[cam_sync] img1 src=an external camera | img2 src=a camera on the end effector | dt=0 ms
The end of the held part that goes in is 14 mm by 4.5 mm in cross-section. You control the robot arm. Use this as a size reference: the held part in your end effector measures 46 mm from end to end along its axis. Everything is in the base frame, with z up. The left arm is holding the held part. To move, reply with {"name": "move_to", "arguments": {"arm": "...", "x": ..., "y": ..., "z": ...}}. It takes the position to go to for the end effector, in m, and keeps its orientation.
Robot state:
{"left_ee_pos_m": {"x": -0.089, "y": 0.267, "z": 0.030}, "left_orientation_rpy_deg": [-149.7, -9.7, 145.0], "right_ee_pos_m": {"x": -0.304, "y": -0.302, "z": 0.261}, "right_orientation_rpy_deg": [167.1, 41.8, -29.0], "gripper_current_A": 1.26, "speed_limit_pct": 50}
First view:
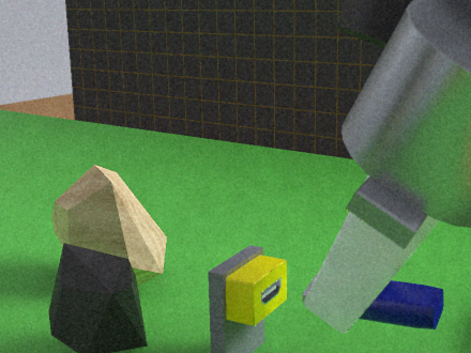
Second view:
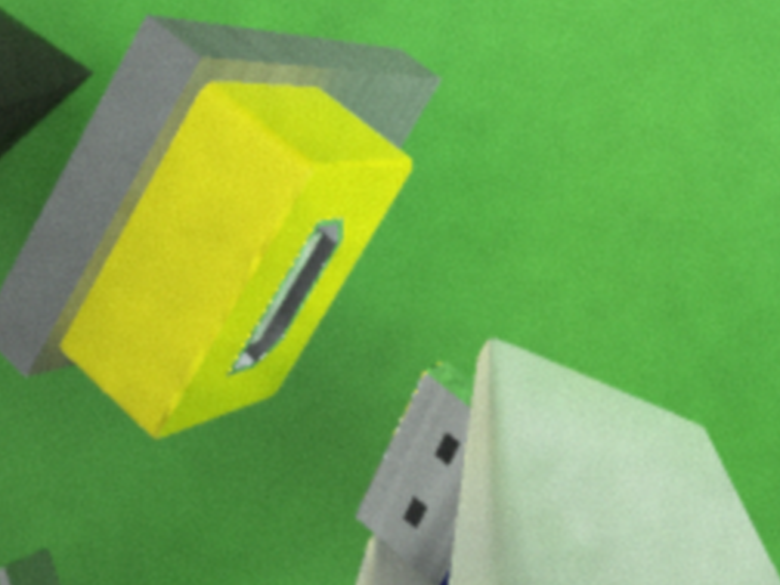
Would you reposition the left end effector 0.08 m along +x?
{"name": "move_to", "arguments": {"arm": "left", "x": -0.009, "y": 0.267, "z": 0.030}}
